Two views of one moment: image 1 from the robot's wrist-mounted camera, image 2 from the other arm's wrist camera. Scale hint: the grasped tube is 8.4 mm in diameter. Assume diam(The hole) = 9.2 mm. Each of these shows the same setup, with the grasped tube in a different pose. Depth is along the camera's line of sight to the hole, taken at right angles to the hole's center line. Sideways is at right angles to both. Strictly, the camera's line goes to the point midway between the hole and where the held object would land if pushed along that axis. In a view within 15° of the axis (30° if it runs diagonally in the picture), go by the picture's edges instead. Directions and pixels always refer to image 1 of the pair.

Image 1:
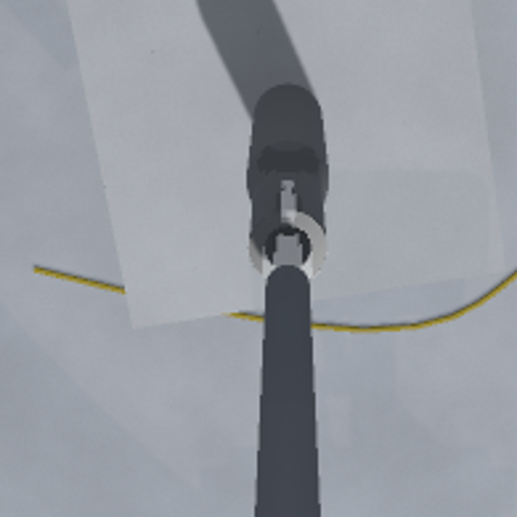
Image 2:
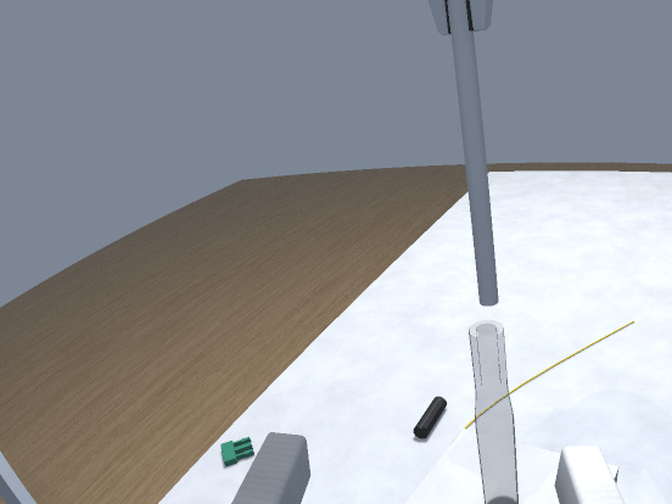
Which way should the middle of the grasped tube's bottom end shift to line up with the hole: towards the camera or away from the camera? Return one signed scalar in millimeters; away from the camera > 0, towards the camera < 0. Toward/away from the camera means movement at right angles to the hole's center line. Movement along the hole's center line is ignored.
-4

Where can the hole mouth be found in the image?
[287, 248]

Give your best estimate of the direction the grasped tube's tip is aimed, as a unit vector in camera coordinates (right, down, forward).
[0.00, -0.24, 0.97]

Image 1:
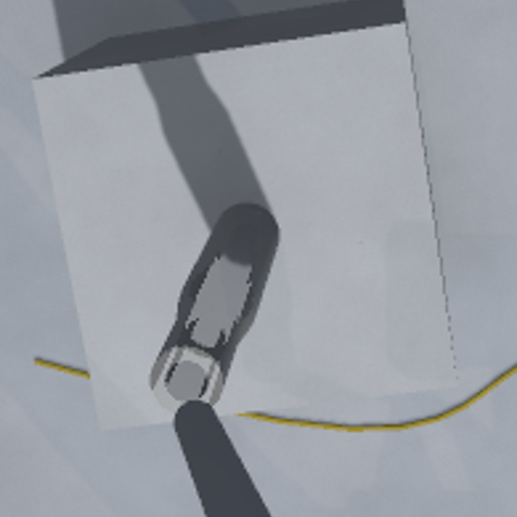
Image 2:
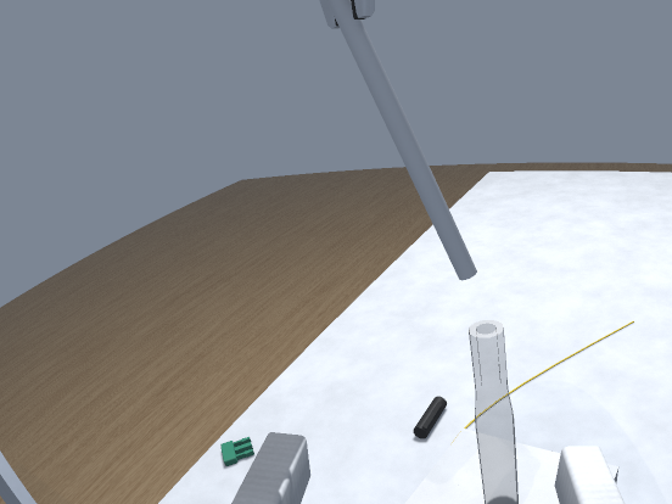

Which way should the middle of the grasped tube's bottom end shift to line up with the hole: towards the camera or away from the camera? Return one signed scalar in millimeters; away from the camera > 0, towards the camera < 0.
4

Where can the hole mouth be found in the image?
[186, 381]

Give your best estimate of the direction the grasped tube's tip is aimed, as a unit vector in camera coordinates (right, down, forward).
[-0.15, -0.01, 0.99]

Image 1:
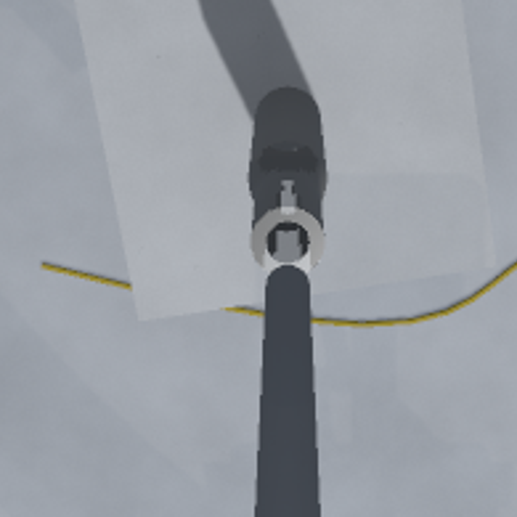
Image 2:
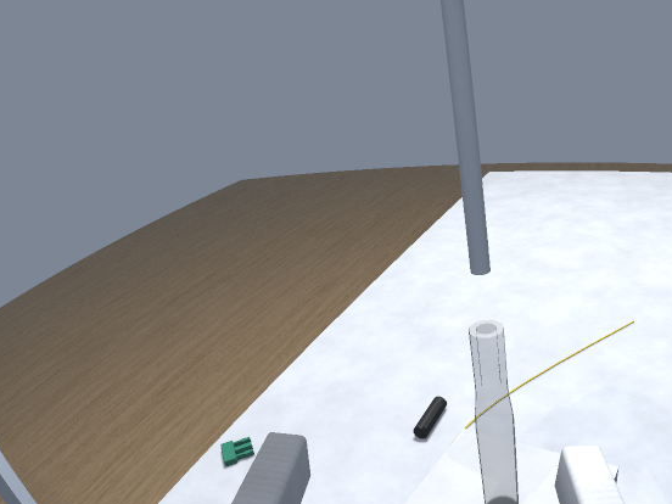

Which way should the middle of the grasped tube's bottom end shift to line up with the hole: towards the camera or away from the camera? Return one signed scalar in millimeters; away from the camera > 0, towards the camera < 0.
0

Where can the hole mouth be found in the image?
[287, 242]

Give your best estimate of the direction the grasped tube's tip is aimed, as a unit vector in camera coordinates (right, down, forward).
[0.00, -0.24, 0.97]

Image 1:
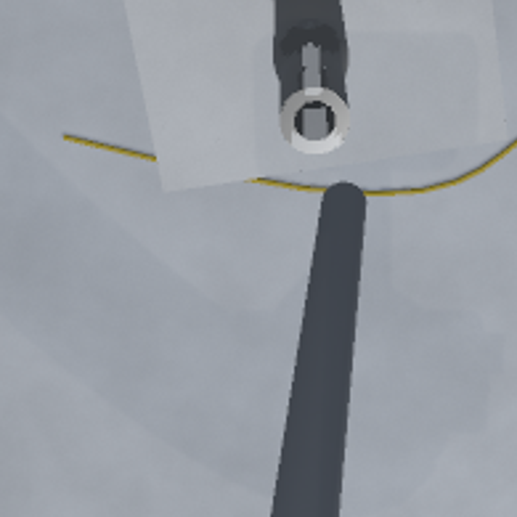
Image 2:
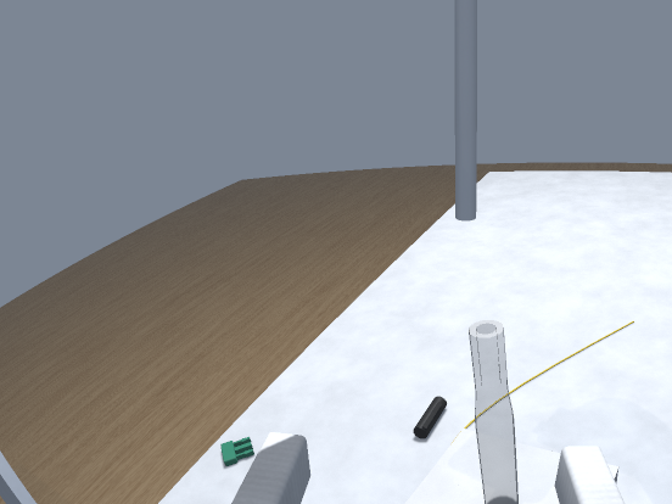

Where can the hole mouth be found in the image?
[314, 121]

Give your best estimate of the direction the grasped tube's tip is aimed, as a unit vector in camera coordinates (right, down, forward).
[0.09, -0.38, 0.92]

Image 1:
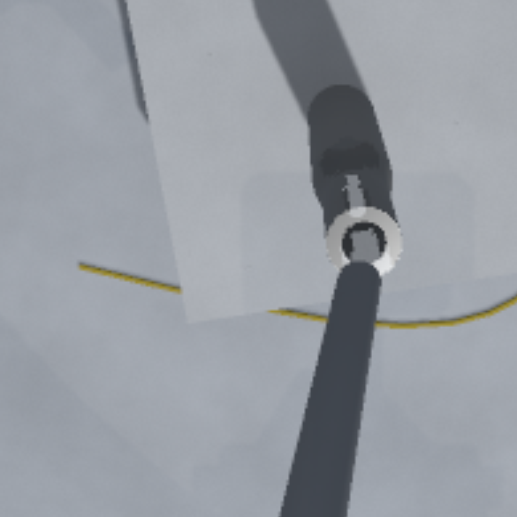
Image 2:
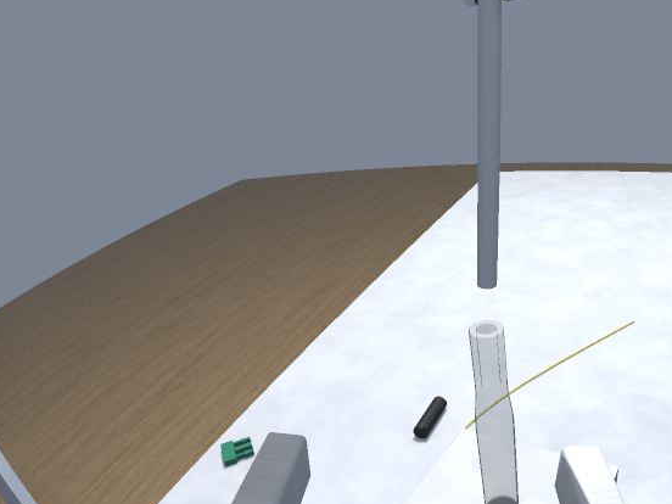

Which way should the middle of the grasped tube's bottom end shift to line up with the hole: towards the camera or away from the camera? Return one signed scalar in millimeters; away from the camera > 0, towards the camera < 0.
0

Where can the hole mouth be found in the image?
[364, 243]

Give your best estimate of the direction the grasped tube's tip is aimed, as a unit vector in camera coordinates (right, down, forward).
[0.11, -0.25, 0.96]
